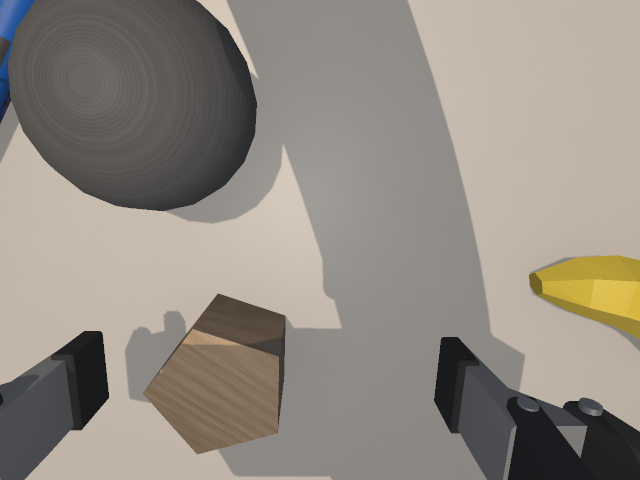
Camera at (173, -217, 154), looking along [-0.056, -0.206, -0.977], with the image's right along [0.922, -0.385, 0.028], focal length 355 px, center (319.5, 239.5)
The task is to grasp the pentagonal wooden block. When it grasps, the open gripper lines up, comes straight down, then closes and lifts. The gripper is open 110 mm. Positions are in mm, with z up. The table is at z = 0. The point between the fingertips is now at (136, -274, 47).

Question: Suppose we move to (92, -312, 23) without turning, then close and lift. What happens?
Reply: A finger catches its edge, and pushes it aside.

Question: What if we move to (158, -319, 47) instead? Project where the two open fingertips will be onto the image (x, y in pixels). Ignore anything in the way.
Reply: (225, 447) and (532, 449)

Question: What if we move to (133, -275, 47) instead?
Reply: (99, 369) and (429, 373)

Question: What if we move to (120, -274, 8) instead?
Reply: (122, 329) and (372, 334)

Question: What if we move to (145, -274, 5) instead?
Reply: (176, 306) and (422, 310)
